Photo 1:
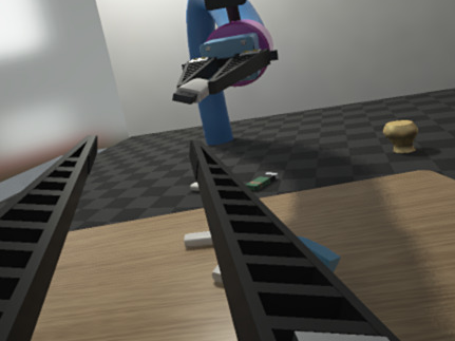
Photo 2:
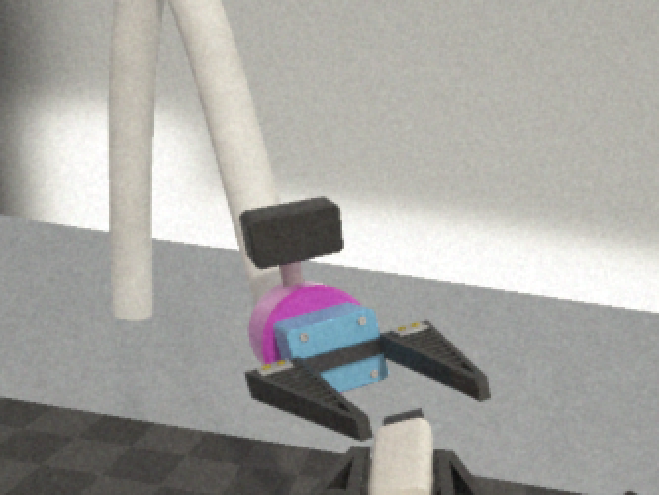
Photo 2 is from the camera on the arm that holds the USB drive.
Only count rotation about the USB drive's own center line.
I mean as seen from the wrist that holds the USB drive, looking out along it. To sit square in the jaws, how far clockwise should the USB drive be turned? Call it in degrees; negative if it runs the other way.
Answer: 18
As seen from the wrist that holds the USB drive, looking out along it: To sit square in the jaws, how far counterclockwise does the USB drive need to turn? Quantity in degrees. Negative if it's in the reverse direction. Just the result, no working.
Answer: -18
